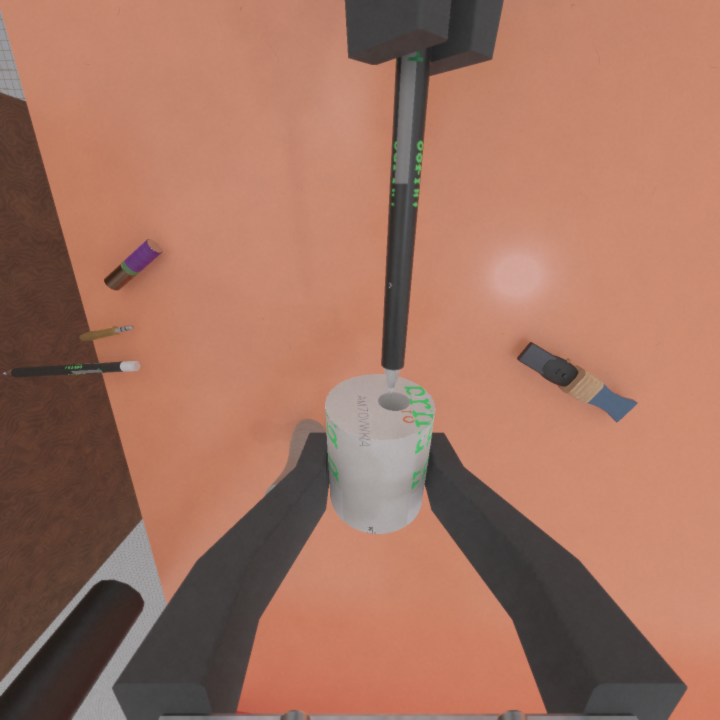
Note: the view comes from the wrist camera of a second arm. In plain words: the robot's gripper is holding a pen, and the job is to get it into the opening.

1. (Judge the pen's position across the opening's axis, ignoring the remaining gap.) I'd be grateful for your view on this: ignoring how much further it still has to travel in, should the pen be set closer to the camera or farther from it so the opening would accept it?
farther

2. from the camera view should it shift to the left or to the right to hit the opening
to the right

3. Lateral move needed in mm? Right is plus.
1.3 mm

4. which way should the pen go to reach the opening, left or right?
right
